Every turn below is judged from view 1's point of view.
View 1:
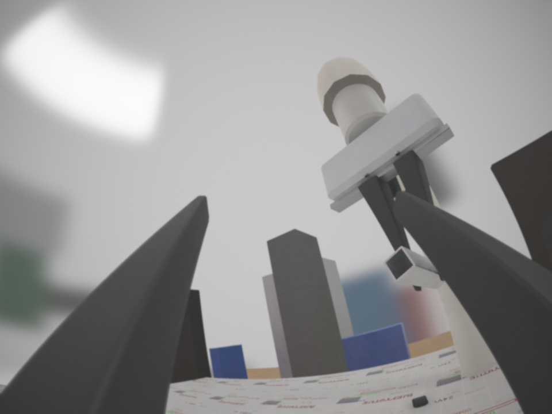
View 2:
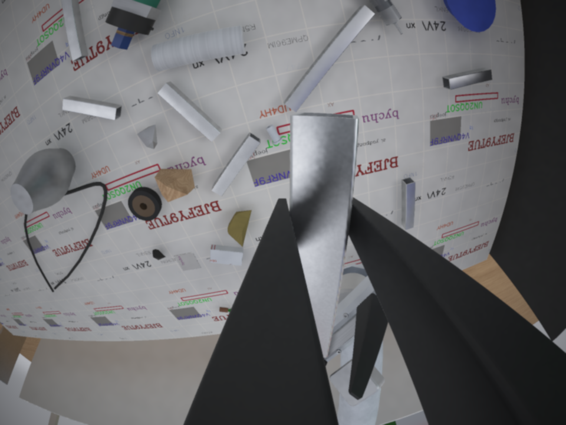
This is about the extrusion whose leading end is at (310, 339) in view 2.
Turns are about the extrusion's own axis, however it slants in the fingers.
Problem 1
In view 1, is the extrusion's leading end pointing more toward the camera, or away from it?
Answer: toward
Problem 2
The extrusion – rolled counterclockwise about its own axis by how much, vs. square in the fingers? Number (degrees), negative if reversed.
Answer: 18
